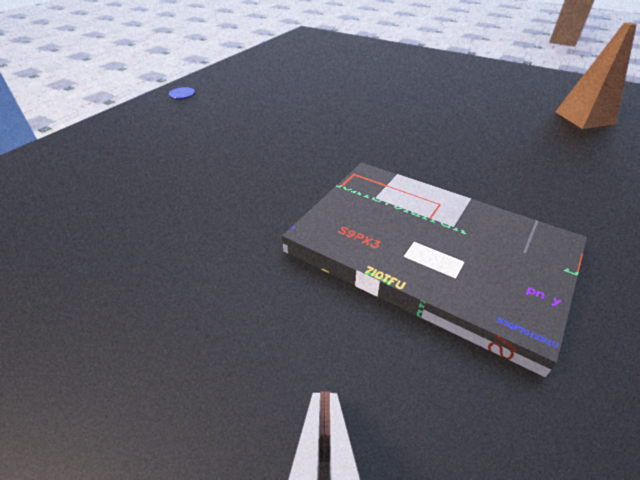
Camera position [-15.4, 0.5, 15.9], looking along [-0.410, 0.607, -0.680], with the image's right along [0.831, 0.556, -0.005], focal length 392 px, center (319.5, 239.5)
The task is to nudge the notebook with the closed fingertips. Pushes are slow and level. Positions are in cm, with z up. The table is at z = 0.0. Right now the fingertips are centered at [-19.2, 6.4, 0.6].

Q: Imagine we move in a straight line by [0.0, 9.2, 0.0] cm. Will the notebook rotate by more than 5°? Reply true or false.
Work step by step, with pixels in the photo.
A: The push goes from [324, 403] to [419, 262].
In the photo, it goes mostly up.
The center of mass is at [431, 244].
The push's line passes through the center of mass.
Pushing up, through the center of mass, slides it with almost no turn.
Answer: false
